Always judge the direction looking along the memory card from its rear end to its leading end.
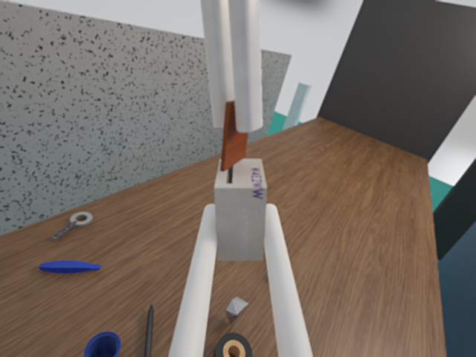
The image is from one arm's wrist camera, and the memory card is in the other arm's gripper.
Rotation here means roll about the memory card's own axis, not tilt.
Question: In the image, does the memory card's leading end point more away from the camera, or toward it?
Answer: Away
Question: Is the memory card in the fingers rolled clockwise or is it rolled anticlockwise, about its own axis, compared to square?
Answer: Anticlockwise
